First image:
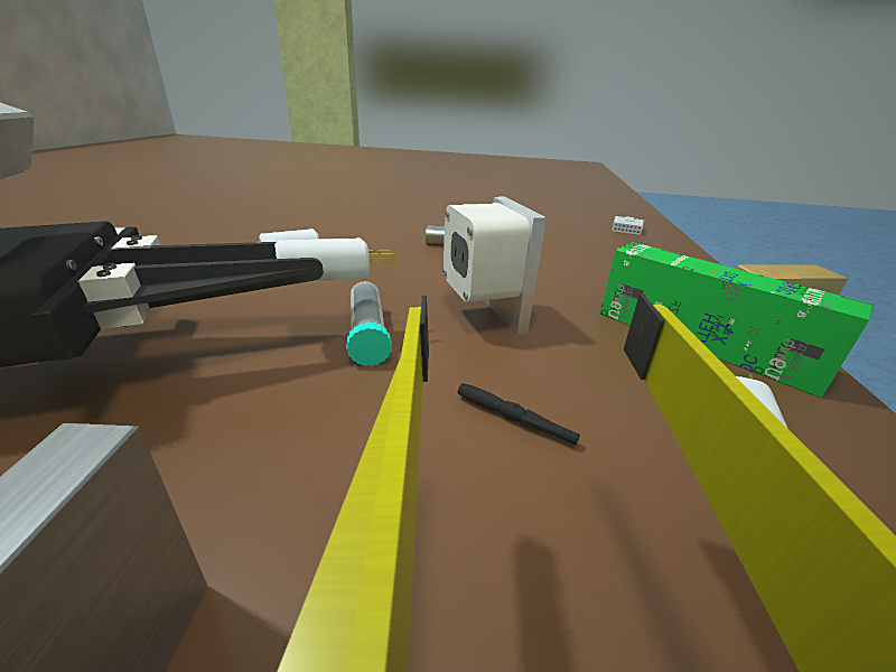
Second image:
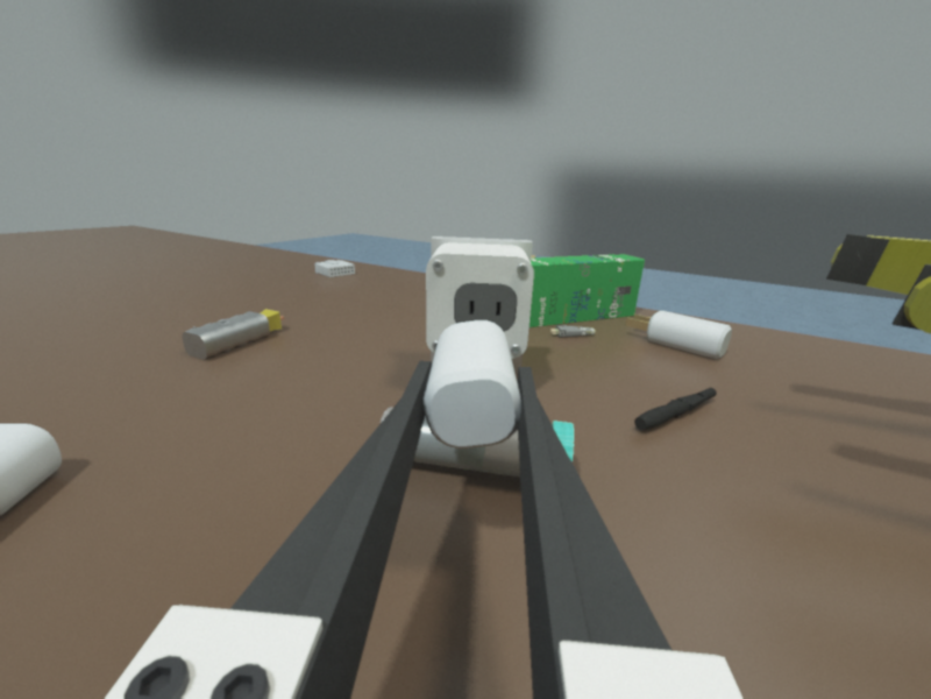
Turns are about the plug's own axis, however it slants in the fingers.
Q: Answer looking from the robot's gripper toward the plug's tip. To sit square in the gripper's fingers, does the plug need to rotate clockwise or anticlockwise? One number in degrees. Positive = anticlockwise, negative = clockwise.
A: -10
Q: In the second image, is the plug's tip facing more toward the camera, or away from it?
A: away
